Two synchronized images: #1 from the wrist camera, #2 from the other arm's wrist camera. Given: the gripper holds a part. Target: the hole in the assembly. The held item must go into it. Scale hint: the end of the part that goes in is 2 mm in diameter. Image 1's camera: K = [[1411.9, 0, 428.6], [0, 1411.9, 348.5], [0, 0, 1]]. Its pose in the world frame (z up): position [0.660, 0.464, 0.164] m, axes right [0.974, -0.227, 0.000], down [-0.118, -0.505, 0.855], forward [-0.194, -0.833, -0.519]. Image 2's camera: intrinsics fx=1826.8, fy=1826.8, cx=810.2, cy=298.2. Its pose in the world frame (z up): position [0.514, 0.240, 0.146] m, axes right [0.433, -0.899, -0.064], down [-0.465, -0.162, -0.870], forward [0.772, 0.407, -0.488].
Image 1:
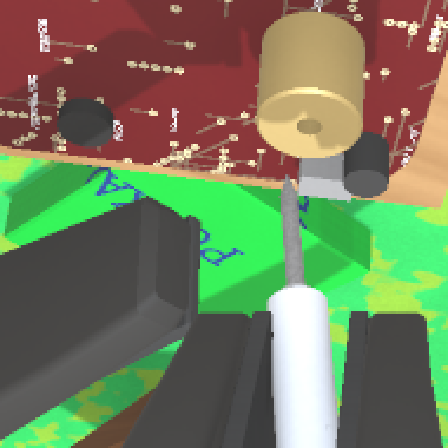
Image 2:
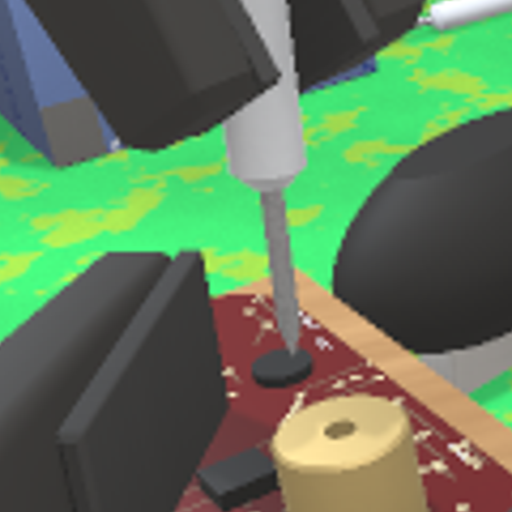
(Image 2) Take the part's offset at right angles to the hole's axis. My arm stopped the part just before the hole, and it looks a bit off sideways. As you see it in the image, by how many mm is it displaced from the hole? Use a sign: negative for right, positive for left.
+2.5 mm
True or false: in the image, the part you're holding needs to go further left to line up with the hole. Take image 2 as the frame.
False
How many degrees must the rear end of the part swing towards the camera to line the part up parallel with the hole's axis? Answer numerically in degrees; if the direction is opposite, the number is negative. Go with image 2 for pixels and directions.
5
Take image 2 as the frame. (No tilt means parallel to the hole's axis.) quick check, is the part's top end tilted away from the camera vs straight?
yes
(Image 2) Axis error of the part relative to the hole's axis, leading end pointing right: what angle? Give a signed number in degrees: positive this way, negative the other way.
-5
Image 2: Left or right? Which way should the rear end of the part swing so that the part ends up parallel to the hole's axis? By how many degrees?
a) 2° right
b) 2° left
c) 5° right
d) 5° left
d
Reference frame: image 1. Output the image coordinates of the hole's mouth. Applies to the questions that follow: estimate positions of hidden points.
[309, 126]
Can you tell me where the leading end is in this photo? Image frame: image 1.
[287, 175]
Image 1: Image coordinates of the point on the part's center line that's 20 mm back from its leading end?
[298, 323]
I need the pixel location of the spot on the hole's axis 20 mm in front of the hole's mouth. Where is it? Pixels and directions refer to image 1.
[301, 269]
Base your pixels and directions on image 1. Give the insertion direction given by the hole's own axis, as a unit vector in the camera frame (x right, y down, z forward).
[0.00, -0.85, 0.52]
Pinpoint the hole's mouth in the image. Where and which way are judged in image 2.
[340, 429]
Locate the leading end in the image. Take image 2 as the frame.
[293, 355]
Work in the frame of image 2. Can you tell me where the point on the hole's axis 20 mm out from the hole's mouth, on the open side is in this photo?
[295, 233]
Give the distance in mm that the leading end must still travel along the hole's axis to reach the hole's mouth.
8.4 mm
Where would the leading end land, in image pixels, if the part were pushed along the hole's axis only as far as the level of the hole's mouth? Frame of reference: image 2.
[312, 434]
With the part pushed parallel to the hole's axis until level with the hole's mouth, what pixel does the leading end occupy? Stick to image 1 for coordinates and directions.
[291, 118]
